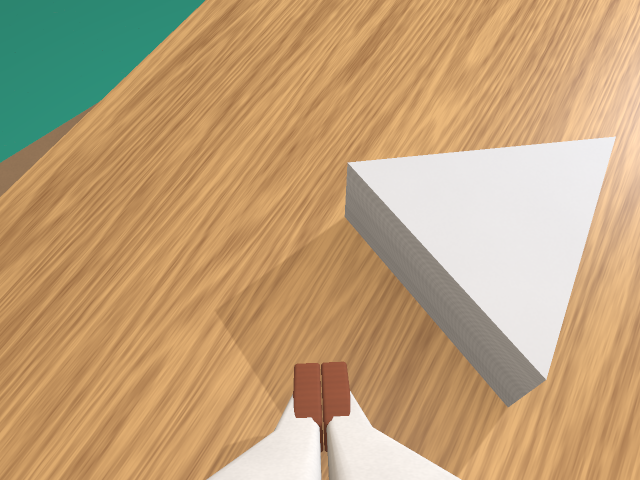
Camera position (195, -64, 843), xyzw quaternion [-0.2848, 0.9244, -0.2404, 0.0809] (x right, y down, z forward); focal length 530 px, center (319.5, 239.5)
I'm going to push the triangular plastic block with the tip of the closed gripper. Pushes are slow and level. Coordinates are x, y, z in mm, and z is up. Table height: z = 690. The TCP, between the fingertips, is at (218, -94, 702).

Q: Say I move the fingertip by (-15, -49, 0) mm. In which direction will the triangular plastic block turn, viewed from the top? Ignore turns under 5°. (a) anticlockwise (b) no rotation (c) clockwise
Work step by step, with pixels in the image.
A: The push goes from (320, 375) to (457, 268).
In the image, it goes mostly right.
The center of mass is at (486, 241). Projected to the push's height, it's at (483, 246).
The push's line passes through the center of mass.
Pushing right, through the center of mass, slides it with almost no turn.
Answer: b
